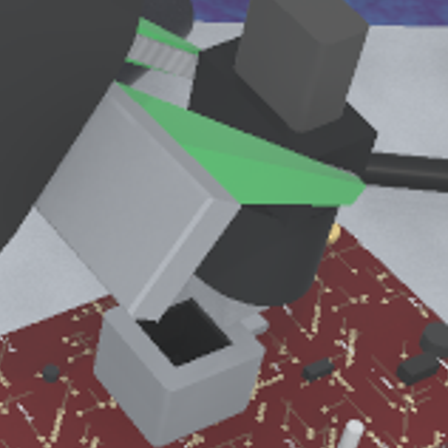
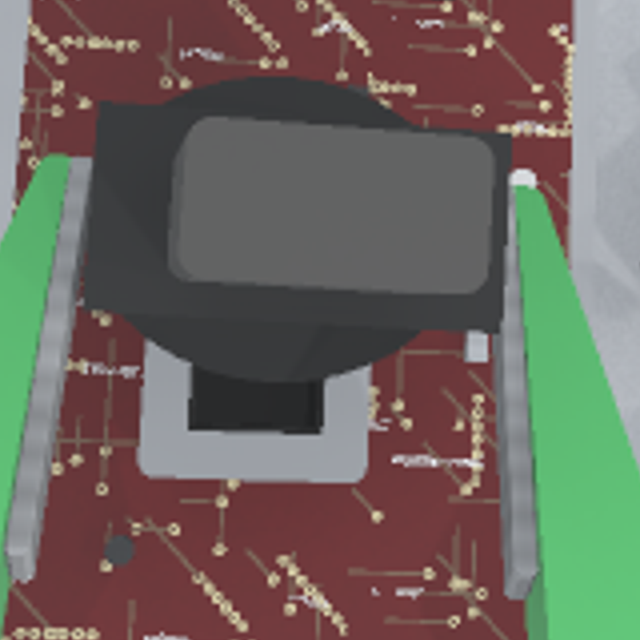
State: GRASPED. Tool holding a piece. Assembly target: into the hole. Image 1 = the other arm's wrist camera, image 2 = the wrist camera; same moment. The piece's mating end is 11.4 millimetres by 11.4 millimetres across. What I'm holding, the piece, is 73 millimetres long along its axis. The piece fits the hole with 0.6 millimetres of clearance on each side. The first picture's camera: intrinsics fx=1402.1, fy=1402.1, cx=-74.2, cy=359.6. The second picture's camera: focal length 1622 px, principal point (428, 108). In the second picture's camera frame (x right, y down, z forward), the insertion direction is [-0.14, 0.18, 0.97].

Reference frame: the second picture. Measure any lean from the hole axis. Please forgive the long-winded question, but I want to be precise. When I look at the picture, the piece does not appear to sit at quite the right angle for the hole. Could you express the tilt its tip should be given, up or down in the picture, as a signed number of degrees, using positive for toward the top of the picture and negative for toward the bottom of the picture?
-4°

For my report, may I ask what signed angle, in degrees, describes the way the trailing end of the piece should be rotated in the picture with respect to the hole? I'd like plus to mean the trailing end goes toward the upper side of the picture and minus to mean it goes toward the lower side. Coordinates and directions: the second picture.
+4°

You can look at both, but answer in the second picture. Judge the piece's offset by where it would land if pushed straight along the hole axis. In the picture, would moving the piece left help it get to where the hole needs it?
No

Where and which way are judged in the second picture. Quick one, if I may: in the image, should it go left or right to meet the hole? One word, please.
right

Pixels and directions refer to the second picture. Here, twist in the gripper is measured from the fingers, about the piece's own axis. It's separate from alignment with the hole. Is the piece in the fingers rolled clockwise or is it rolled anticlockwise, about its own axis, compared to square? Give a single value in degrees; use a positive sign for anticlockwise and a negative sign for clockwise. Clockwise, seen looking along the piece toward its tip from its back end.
0

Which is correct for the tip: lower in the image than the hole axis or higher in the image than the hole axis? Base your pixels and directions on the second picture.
higher

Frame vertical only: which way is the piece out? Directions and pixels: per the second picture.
Toward the top

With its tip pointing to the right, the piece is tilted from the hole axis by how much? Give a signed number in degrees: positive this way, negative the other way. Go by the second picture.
-3

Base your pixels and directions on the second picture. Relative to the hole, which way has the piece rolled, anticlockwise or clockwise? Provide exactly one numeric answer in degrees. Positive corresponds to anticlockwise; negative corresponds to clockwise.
-1
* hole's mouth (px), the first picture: (183, 332)
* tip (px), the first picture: (228, 299)
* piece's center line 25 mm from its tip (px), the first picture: (252, 213)
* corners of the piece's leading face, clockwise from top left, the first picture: (190, 290), (235, 271), (267, 308), (221, 328)
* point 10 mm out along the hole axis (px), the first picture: (193, 296)
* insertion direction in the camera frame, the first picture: [-0.04, 0.67, 0.74]
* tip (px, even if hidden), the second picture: (241, 241)
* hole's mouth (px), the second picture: (258, 364)
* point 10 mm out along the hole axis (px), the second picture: (262, 361)
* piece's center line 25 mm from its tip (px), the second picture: (264, 233)
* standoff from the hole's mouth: 1.1 mm
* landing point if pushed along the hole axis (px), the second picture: (241, 243)
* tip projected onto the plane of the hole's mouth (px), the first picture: (227, 303)

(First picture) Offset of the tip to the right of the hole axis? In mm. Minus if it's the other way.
6.7

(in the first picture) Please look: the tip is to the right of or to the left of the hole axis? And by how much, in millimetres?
6.7 mm right

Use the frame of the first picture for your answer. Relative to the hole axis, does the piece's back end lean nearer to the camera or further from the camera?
nearer

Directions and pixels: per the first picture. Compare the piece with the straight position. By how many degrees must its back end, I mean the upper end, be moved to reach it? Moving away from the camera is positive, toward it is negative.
+5°
